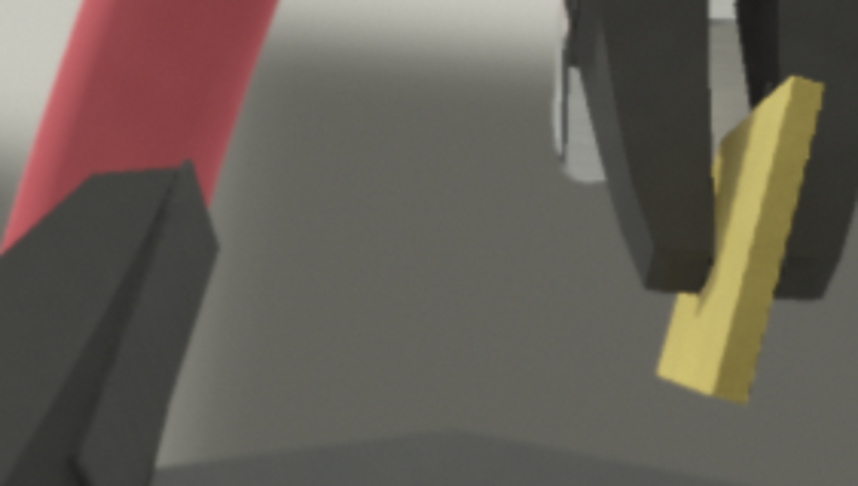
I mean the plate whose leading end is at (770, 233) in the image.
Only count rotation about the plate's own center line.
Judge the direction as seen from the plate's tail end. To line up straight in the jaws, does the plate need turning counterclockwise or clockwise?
clockwise

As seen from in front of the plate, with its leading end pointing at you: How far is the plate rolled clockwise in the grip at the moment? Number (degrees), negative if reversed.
13

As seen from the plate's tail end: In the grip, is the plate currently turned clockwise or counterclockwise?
counterclockwise
